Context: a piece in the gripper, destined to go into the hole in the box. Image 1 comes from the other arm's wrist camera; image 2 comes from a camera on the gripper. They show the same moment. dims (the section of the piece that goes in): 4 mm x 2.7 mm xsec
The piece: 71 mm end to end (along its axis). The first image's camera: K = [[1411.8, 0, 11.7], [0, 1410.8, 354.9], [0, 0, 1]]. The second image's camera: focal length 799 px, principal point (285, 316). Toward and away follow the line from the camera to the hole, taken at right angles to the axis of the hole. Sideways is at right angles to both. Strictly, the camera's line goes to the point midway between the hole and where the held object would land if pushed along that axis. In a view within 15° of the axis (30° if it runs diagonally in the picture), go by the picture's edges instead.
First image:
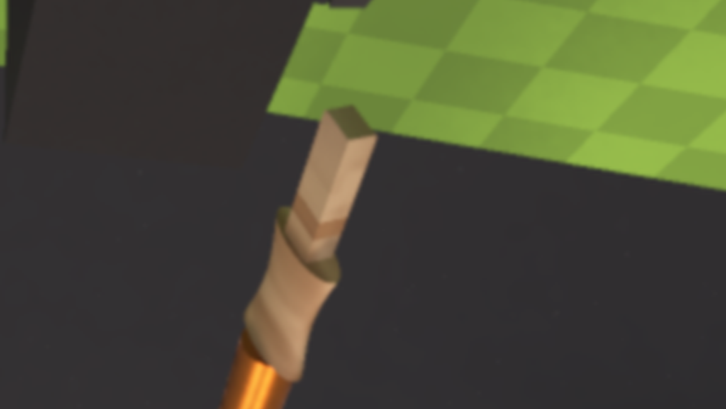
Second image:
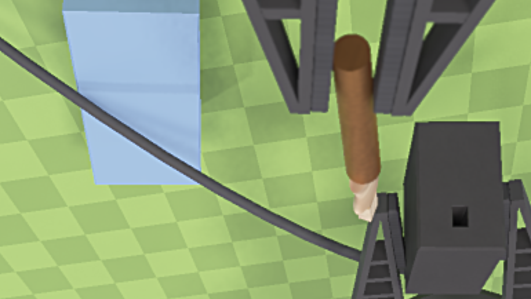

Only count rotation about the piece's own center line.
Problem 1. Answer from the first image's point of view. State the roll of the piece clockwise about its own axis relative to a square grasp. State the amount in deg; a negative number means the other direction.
-19
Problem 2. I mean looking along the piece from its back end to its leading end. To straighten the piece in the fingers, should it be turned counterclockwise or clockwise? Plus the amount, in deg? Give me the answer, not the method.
Counterclockwise, 19°
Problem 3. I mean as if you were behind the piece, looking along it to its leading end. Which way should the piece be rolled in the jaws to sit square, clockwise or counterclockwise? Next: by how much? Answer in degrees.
Counterclockwise, 19°
